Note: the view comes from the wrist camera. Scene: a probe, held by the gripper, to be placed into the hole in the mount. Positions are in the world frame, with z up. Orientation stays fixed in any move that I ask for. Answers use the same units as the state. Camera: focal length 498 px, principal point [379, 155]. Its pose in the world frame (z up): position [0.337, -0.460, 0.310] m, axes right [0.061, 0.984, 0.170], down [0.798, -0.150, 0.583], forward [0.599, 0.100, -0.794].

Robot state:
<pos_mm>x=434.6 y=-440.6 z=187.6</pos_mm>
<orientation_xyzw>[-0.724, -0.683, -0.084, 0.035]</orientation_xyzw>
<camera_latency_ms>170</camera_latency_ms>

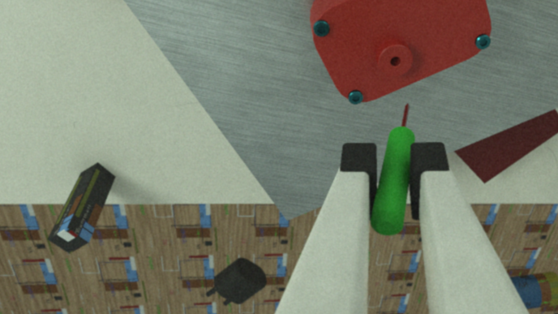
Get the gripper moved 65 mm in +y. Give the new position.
x=434.6 y=-375.6 z=187.6
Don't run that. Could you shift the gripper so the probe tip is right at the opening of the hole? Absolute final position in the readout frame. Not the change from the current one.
x=421.2 y=-442.9 z=177.9
